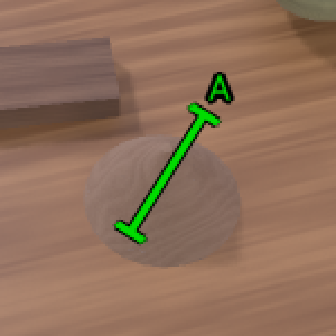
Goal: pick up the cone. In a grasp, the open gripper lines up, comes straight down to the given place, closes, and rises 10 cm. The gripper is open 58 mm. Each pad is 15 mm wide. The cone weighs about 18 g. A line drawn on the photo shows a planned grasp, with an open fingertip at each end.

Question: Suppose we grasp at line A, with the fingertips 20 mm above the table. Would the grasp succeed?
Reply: No.
